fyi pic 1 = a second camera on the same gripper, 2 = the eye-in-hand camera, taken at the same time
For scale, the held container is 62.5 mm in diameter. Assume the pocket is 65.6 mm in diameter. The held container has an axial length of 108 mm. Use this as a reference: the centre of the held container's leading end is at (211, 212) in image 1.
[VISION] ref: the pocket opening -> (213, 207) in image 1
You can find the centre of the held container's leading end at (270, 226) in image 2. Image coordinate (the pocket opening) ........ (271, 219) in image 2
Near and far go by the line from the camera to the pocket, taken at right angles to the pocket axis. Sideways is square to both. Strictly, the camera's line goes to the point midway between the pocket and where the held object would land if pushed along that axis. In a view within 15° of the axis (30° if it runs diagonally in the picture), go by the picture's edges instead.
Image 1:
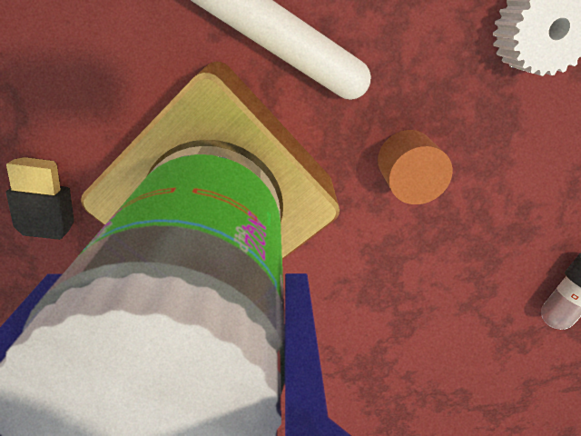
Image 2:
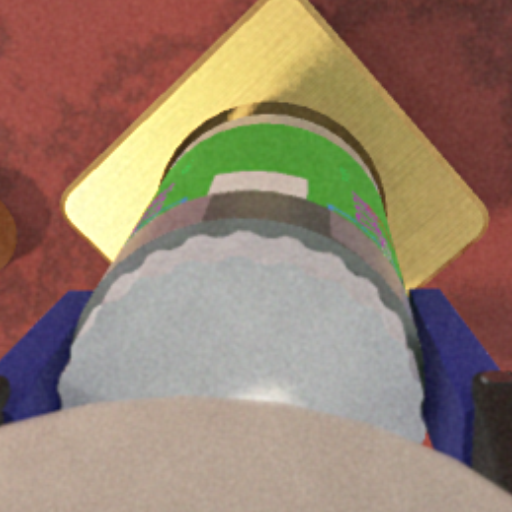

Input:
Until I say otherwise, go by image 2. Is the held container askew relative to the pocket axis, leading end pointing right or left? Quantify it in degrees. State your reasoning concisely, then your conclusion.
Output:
Leading end at (270, 226)
50 mm back along its center line: (260, 293)
If it were straight, that would be at (265, 279)
The difference has a component of 4.7 px left
At about 4.5 px/mm, that's 4.7 / 4.5 = 1.0 mm
Its back end leans asin(1.0 / 50) = 1° that way, so its leading end points right
Final answer: Right, 1°
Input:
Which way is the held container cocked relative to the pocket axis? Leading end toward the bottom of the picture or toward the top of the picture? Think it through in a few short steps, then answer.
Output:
Leading end at (270, 226)
50 mm back along its center line: (260, 293)
If it were straight, that would be at (265, 279)
The difference has a component of 14.1 px toward the bottom of the picture
At about 4.27 px/mm, that's 14.1 / 4.27 = 3.3 mm
Its back end leans asin(3.3 / 50) = 4° that way, so its leading end points toward the top of the picture
Final answer: Up
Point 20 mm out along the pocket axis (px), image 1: (206, 228)
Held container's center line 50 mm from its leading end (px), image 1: (191, 272)
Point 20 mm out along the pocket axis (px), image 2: (269, 237)
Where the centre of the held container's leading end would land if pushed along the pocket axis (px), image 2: (271, 221)
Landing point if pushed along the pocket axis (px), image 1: (213, 206)
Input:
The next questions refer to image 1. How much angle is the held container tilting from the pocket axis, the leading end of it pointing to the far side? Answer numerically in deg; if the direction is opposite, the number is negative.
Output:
4
